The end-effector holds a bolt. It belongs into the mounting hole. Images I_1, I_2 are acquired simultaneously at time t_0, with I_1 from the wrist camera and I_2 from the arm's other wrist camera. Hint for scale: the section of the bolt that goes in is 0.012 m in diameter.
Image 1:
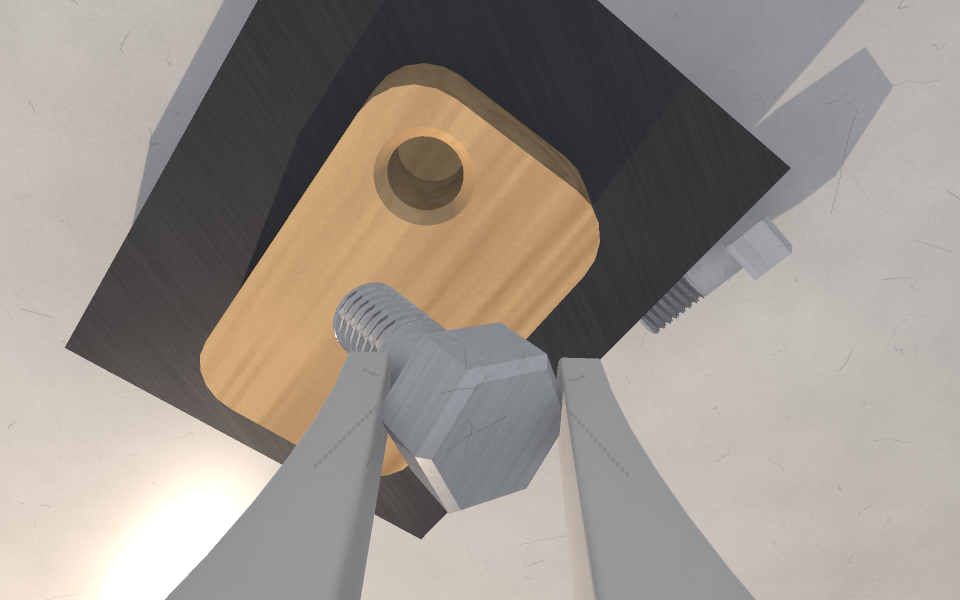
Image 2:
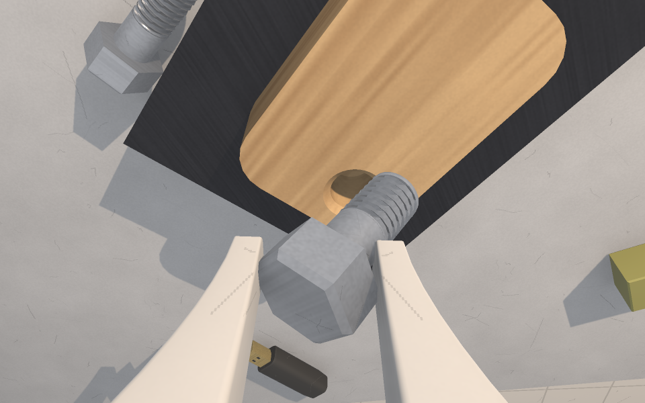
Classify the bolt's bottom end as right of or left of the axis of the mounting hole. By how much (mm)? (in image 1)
2 mm left
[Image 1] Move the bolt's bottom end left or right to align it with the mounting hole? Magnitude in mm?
2 mm right
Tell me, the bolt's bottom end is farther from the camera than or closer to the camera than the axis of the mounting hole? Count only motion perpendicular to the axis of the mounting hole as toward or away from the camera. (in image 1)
farther
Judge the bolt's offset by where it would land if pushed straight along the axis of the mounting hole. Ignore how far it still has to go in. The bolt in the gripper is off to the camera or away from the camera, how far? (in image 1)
Away from the camera, 17 mm.
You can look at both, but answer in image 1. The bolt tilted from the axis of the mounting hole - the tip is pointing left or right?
left
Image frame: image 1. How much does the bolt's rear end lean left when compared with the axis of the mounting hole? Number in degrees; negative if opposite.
-32
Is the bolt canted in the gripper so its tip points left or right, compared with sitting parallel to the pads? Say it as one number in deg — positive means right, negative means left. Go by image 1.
-34
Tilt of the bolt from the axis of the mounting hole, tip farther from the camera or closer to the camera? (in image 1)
farther
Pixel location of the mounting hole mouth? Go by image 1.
(424, 177)
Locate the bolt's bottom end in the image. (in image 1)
(368, 317)
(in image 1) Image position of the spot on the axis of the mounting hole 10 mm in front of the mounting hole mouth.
(419, 198)
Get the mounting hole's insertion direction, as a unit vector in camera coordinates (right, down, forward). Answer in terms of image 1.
[0.01, -0.47, 0.88]
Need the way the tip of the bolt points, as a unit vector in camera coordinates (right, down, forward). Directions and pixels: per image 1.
[-0.55, -0.37, 0.75]
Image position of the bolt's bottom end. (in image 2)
(395, 194)
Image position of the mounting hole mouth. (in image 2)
(354, 195)
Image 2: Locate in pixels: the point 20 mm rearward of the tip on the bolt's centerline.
(345, 248)
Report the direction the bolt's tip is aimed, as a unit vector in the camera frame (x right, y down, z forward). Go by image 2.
[0.57, -0.53, 0.63]
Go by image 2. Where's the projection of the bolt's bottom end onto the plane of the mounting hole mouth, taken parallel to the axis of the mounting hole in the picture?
(386, 146)
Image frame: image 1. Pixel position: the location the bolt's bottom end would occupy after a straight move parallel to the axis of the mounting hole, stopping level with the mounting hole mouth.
(385, 262)
